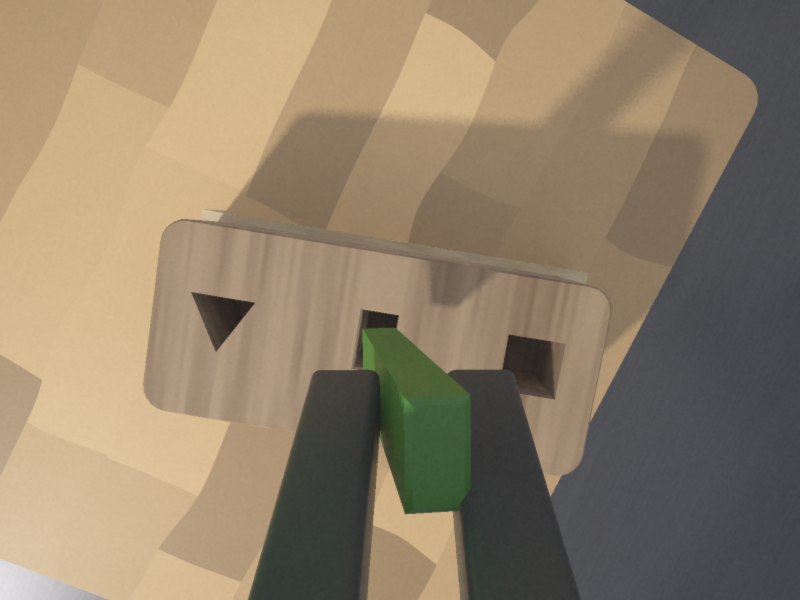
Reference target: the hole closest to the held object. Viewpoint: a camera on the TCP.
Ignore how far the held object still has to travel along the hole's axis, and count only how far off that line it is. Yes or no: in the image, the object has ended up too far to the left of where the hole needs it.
No

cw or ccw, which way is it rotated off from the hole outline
ccw

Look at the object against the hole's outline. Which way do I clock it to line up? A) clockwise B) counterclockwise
A

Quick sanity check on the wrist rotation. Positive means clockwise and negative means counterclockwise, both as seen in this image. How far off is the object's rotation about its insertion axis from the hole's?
-10°

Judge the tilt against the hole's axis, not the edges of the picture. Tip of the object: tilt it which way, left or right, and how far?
8° to the right

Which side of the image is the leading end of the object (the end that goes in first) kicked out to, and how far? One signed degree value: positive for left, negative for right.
8°

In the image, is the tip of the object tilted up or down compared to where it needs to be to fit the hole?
down

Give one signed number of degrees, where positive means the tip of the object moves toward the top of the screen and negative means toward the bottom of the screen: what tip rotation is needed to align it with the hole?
2
